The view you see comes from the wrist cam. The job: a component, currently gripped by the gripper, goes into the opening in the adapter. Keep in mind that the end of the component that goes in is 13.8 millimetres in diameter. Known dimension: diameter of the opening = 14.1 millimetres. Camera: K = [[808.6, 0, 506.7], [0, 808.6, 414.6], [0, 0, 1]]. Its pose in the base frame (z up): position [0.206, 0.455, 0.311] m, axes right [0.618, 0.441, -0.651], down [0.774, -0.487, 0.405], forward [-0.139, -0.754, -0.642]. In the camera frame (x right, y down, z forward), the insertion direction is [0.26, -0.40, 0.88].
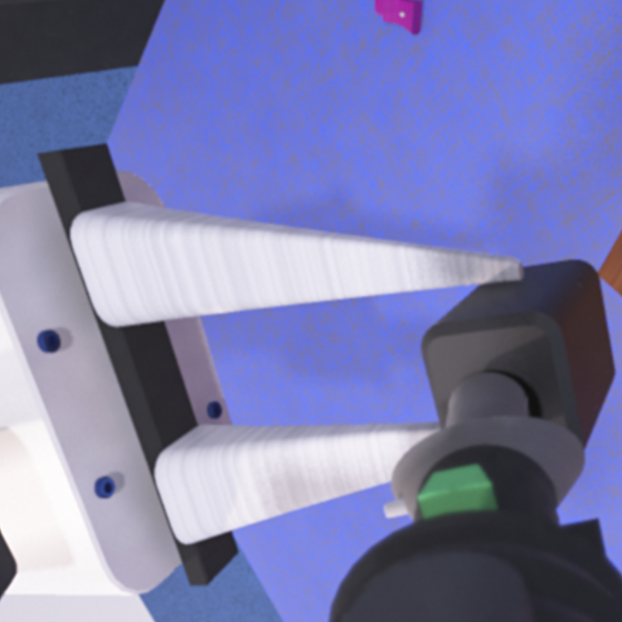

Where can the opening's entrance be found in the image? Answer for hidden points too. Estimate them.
(501, 410)
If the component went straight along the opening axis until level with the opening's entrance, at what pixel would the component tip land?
(491, 403)
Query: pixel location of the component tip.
(488, 407)
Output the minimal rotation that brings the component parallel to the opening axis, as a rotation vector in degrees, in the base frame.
[10, -12, 2]
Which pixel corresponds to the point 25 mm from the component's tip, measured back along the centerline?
(487, 479)
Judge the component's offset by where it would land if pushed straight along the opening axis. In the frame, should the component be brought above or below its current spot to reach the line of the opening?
Below
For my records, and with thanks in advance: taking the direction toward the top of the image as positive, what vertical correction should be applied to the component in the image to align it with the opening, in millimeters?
-1.2 mm
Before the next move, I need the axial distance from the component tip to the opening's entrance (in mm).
2.0
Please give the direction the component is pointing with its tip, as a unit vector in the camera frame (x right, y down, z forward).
[-0.01, -0.42, 0.91]
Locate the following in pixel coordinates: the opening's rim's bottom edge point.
(501, 446)
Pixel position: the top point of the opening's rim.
(500, 373)
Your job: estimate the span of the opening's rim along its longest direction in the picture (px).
80
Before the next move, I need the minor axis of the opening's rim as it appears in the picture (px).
70
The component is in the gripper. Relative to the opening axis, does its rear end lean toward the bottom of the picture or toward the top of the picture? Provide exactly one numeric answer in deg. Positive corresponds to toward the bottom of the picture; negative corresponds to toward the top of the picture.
0
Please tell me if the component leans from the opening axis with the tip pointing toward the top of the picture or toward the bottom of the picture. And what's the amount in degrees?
0°
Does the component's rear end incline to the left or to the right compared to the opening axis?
Right
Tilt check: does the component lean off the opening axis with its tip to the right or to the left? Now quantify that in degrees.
16° left
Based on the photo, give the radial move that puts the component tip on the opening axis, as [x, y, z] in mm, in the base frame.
[1.9, 0.0, -0.6]
